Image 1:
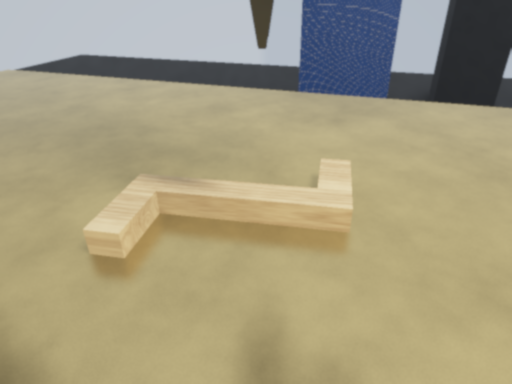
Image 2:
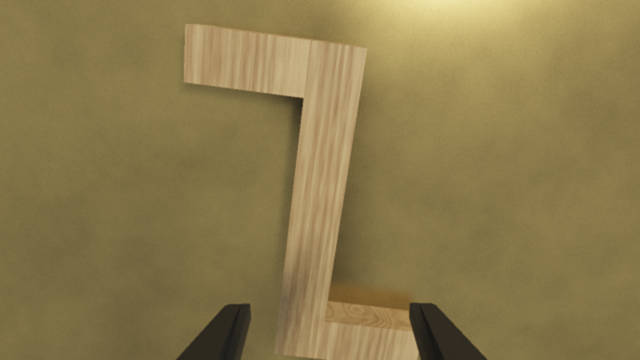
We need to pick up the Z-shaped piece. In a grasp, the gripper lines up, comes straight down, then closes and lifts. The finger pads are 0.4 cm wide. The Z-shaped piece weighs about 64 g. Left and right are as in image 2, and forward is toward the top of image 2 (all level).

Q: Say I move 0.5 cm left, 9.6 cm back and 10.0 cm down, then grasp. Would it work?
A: No.

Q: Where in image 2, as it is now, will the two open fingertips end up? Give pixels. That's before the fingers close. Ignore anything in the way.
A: (281, 349) and (354, 349)

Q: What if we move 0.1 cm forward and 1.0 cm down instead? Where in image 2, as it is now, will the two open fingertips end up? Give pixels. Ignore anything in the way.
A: (258, 285) and (404, 284)

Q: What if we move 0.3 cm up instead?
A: (248, 318) and (411, 317)
